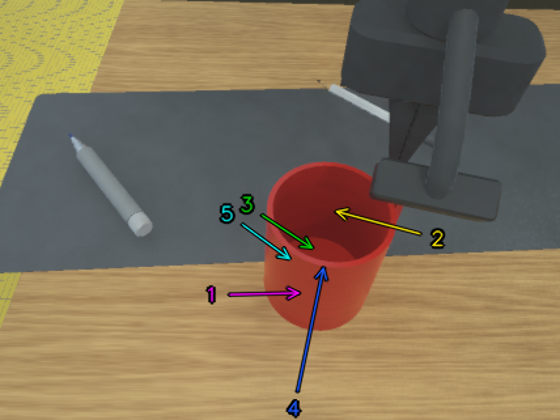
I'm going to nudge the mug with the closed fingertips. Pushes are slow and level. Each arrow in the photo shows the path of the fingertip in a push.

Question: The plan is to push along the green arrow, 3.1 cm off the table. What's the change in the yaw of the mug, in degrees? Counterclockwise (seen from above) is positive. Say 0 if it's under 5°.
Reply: 0

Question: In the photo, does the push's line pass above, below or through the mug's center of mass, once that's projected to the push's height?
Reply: Through it

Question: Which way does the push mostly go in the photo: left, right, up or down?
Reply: right
